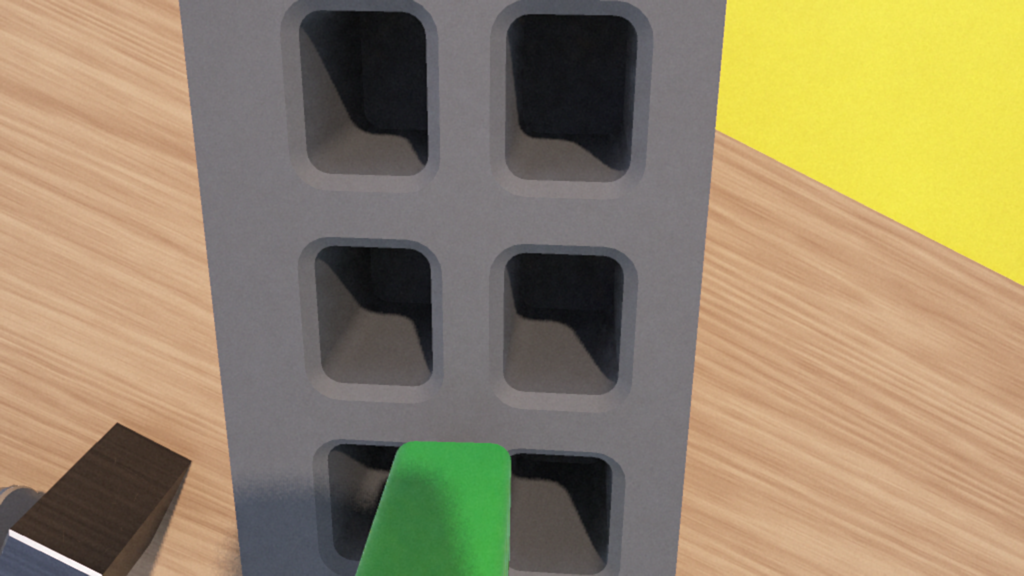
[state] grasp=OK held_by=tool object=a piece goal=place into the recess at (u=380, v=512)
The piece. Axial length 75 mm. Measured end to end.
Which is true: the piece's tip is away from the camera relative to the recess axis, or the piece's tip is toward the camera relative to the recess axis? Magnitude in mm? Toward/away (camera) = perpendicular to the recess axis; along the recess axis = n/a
Toward, 12 mm
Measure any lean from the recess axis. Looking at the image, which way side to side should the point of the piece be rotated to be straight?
Right
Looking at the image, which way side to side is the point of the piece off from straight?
Left
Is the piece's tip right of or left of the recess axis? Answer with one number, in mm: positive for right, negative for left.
11
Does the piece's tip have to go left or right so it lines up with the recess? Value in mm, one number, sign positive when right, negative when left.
-11
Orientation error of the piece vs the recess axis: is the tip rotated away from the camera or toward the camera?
Away
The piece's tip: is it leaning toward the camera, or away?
away
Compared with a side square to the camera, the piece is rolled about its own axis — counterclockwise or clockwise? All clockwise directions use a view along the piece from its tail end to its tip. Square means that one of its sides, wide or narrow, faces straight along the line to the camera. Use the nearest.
Counterclockwise
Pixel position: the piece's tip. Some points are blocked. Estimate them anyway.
[453, 506]
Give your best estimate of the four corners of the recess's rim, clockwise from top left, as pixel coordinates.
[323, 448], [432, 454], [435, 573], [331, 566]
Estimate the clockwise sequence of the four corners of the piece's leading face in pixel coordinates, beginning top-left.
[401, 443], [506, 446], [504, 568], [403, 565]
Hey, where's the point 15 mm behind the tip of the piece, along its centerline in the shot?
[443, 562]
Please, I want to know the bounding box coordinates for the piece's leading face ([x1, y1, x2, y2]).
[401, 443, 506, 568]
